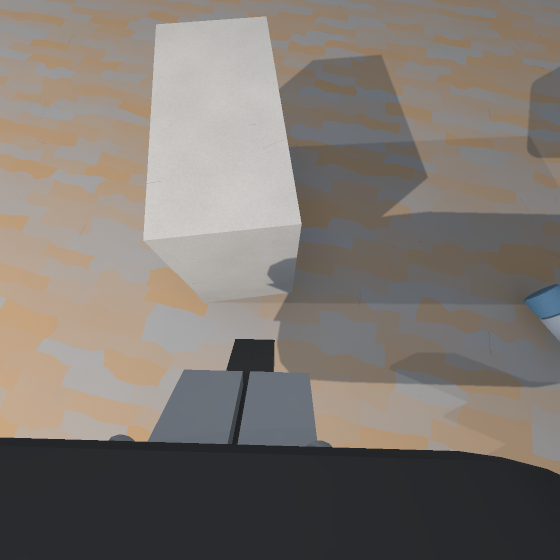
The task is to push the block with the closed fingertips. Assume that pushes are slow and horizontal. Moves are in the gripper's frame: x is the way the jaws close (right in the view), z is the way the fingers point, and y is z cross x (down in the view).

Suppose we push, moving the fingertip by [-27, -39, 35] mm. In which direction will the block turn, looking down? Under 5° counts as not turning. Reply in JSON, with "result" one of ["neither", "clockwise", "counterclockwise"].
{"result": "clockwise"}

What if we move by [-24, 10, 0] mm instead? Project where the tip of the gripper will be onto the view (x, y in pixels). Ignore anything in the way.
[198, 367]

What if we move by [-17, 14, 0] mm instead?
[216, 375]

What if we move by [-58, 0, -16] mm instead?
[85, 372]
